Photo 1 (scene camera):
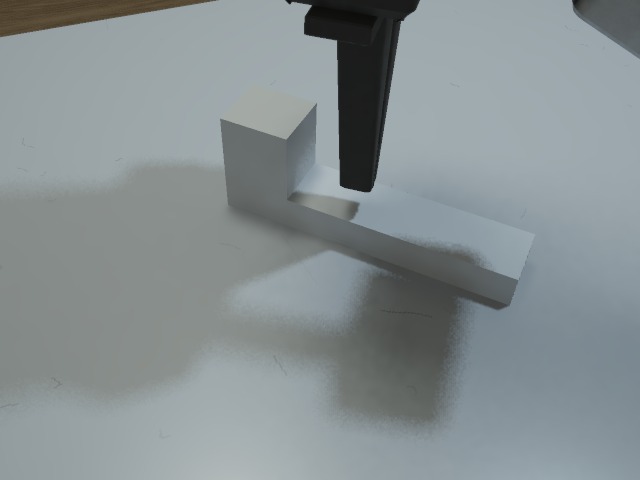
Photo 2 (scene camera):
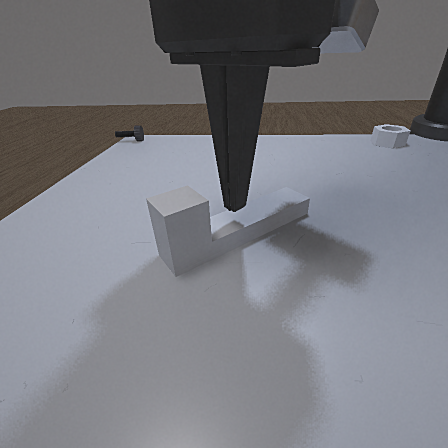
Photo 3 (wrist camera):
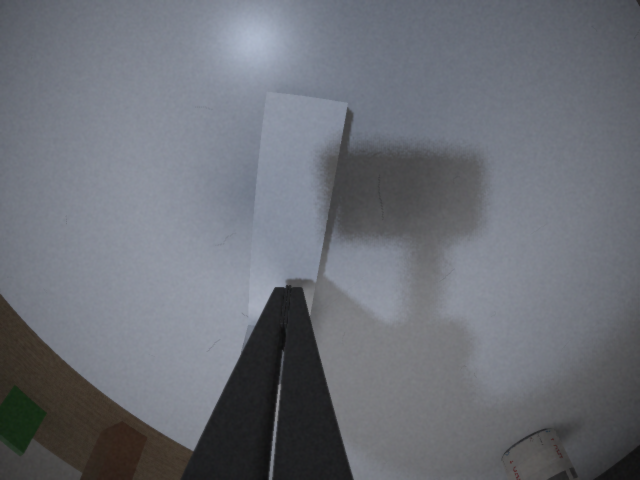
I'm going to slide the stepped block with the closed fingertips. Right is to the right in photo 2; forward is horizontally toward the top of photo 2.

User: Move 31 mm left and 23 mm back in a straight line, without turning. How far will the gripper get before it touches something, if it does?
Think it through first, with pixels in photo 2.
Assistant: Path of the gripper's tip: (235, 207) to (188, 227)
Height above the table: 27 mm to 27 mm
After 19 mm, a finger hits the stepped block at (196, 191).
Answer: About 19 mm
